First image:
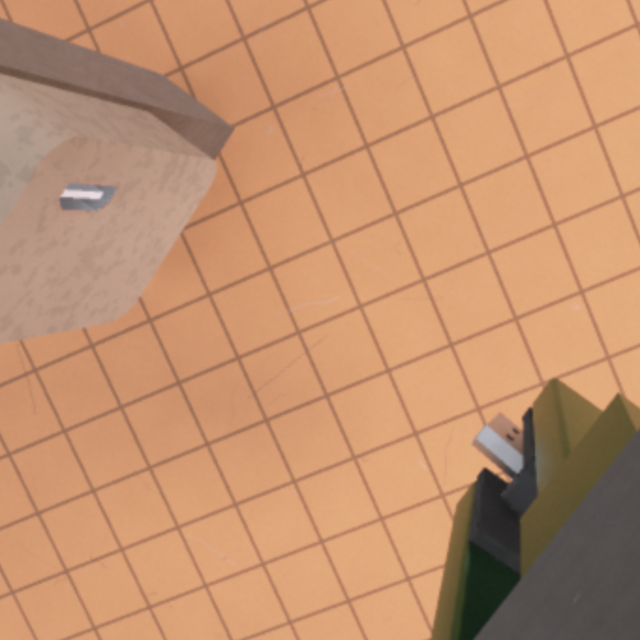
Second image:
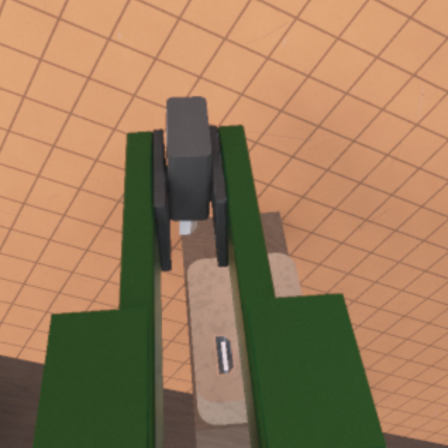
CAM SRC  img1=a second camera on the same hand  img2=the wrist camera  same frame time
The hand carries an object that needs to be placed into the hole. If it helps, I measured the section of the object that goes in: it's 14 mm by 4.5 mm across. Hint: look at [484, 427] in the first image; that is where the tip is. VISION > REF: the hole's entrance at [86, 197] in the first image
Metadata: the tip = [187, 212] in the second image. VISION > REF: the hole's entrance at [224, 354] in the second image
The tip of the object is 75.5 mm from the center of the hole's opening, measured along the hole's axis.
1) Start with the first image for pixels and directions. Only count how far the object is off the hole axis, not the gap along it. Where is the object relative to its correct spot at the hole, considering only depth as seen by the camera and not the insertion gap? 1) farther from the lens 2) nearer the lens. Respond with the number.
2
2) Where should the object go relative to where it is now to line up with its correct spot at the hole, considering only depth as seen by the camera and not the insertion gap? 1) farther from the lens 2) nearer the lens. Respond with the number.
1
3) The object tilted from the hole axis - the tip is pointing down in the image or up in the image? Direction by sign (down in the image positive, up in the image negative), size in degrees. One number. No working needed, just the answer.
-4
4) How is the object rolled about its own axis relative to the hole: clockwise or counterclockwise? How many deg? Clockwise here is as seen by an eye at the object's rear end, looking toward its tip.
clockwise, 1 degree
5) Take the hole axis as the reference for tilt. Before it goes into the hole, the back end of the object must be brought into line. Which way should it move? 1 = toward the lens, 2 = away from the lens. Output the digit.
2
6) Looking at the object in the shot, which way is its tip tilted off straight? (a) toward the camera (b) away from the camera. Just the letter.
b
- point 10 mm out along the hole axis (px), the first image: [136, 233]
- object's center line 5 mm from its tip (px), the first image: [507, 447]
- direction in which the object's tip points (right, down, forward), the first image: [-0.76, -0.65, 0.05]
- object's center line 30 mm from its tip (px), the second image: [188, 130]
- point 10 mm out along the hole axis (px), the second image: [224, 338]
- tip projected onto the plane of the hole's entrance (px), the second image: [198, 362]
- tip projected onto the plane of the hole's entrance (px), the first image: [107, 149]
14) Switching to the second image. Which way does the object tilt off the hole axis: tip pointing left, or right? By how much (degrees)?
left, 3 degrees
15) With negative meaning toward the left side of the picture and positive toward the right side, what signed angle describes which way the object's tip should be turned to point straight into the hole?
+3°
